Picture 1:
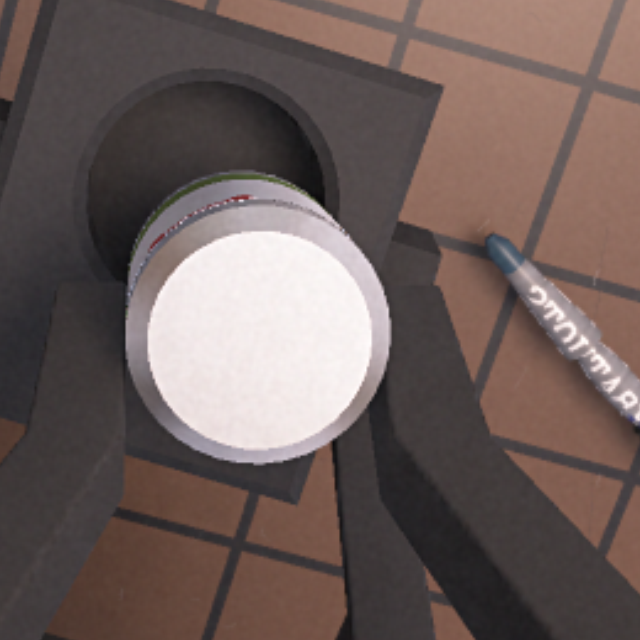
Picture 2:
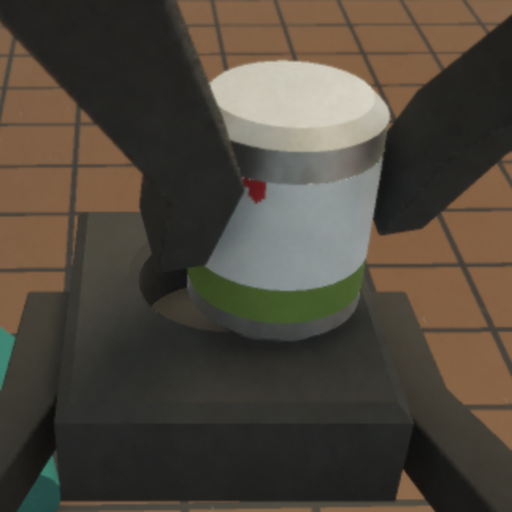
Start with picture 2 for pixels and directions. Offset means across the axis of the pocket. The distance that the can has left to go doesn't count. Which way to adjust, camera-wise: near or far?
Far.
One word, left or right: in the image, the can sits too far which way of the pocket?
right
